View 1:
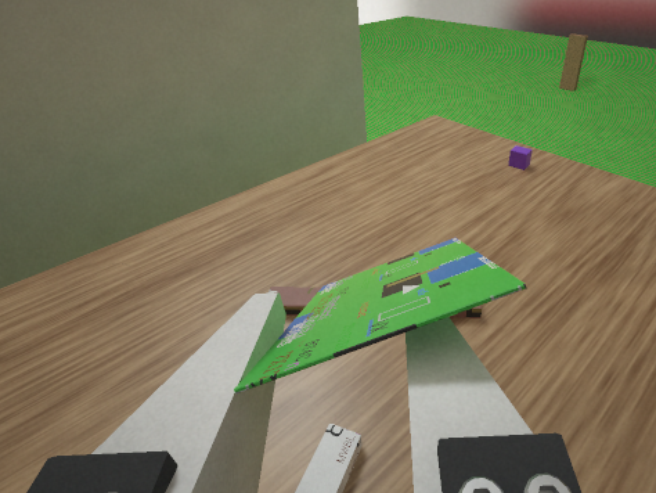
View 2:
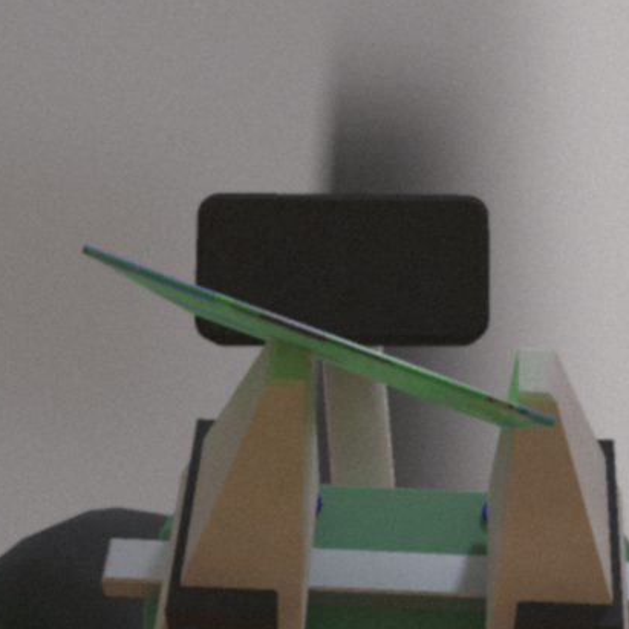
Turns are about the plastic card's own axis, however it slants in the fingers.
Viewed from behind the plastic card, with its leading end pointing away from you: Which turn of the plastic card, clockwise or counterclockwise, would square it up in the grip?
clockwise
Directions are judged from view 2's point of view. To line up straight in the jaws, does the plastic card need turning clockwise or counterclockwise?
counterclockwise
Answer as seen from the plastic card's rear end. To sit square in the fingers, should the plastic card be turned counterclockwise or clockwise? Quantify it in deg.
17 degrees clockwise
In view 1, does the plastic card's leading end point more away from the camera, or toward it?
away
